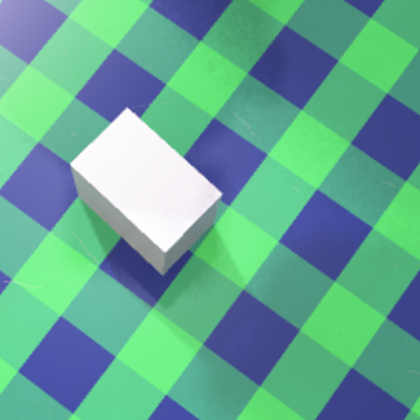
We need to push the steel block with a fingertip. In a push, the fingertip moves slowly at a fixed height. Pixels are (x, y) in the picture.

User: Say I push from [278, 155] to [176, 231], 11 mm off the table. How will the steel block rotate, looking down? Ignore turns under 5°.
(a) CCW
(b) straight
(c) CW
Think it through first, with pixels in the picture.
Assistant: In the picture, it goes mostly left.
The center of mass is at [145, 195]. Projected to the push's height, it's at [145, 201].
The push's line passes below the center of mass.
Pushing left, below the center of mass, turns it clockwise.
Answer: c
